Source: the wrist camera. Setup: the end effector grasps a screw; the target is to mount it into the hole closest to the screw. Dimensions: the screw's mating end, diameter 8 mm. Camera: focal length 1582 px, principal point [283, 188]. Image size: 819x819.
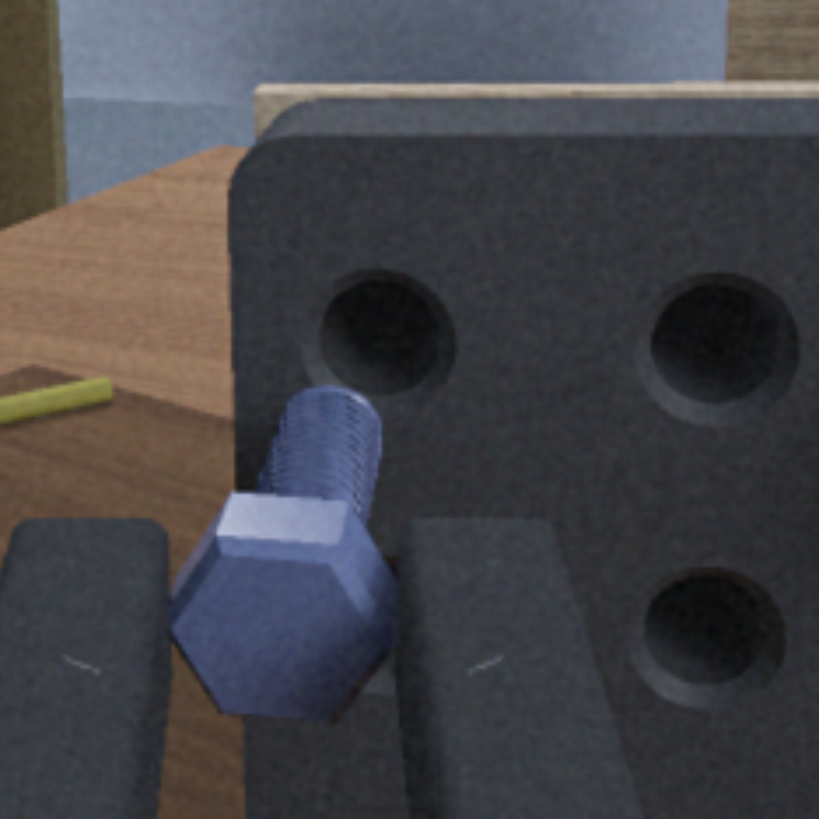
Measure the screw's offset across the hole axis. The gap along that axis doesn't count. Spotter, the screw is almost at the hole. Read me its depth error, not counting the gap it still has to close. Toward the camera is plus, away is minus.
-6 mm
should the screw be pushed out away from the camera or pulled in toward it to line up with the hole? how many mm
pulled in toward the camera, 6 mm
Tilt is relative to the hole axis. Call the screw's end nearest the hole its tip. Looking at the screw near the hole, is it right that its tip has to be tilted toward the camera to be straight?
No
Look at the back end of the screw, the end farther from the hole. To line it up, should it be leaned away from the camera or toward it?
Toward it
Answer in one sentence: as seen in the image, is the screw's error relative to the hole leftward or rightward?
Its error is leftward.
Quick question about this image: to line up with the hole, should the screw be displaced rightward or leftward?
It should be displaced rightward.
